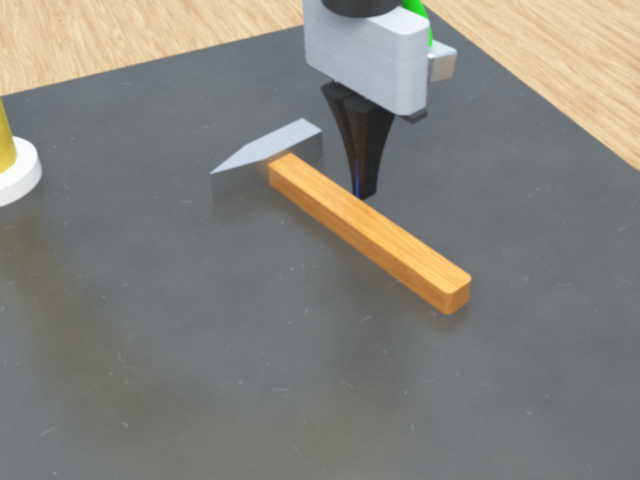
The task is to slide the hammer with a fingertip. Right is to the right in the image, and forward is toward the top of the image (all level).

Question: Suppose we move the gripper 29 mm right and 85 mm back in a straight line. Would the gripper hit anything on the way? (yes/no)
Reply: yes
